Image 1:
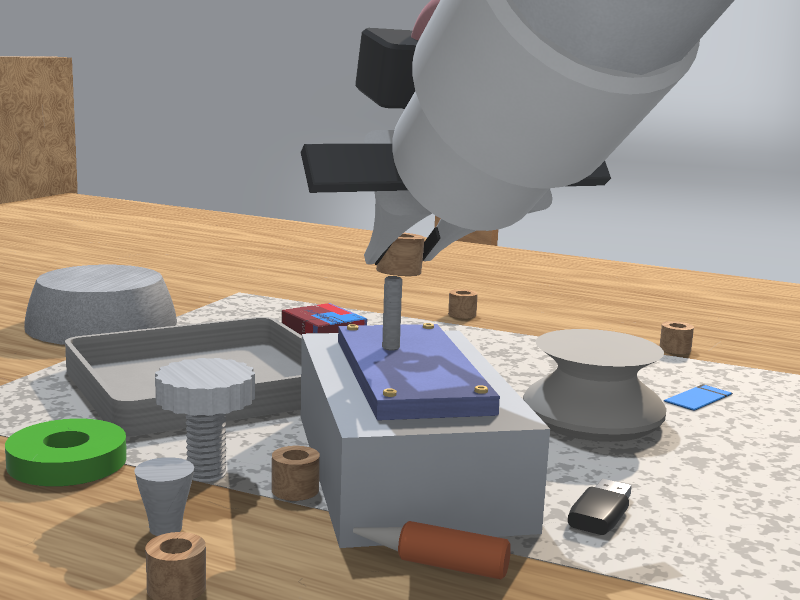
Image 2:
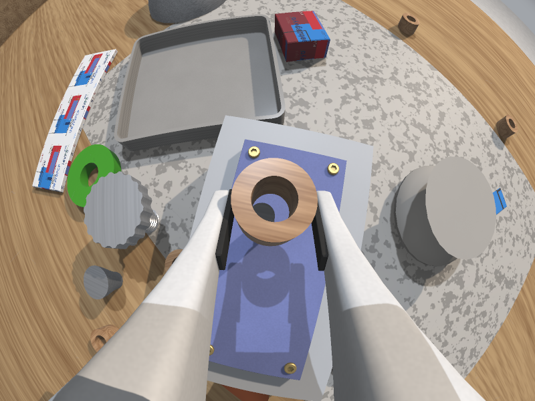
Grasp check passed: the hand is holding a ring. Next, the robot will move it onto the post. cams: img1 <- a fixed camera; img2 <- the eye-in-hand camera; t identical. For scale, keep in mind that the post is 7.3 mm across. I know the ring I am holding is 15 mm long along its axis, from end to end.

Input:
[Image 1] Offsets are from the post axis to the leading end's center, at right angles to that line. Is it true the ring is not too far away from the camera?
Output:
No
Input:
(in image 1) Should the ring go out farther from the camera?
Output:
No
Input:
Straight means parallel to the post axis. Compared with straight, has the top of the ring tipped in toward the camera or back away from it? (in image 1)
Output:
It has tipped 3 degrees back away from the camera.
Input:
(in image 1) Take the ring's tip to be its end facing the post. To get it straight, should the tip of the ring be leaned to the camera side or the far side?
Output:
Lean it 3° to the far side.
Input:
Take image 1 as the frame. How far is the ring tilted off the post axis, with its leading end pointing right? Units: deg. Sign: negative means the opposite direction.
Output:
-3
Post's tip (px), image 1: (393, 277)
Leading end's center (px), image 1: (398, 271)
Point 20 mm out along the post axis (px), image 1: (395, 228)
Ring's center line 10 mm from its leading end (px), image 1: (400, 247)
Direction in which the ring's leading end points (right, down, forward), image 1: [-0.09, 0.98, 0.20]
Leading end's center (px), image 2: (270, 211)
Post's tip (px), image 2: (261, 215)
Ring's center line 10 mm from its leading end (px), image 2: (273, 203)
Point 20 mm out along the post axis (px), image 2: (257, 199)
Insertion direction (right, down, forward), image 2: [0.02, 0.21, 0.98]
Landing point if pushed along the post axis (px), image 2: (270, 213)
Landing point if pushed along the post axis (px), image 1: (398, 276)
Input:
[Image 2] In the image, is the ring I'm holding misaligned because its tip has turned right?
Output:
No
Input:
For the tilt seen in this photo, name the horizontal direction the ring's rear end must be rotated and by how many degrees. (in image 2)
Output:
Left, 4°
